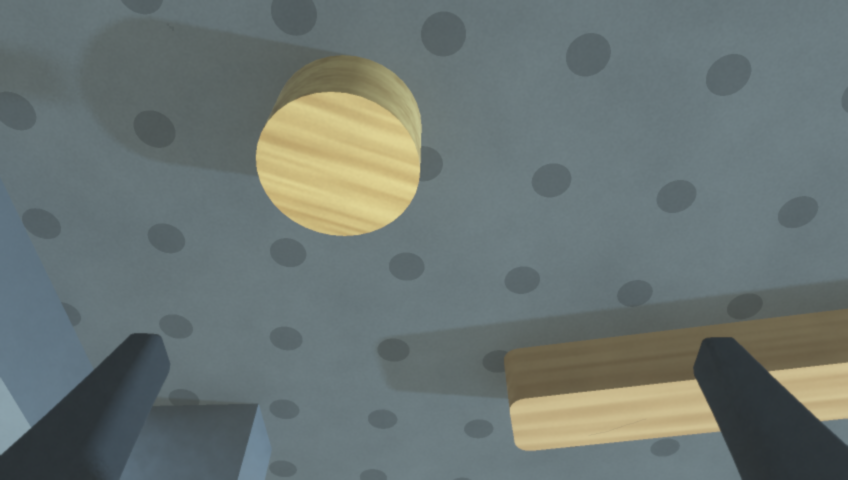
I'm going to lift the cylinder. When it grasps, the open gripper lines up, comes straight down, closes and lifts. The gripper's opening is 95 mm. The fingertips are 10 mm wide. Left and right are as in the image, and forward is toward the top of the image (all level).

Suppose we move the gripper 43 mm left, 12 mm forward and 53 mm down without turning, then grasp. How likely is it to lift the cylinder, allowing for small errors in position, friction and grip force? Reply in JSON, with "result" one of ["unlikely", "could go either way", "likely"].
{"result": "likely"}

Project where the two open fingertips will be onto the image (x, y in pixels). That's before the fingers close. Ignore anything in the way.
(45, 151) and (449, 152)

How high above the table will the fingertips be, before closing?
12 mm
